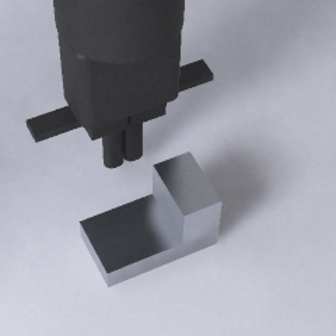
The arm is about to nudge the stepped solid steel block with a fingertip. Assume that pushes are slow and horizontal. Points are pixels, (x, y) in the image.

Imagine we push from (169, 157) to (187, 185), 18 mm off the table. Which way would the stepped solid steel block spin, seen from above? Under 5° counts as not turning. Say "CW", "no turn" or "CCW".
CW
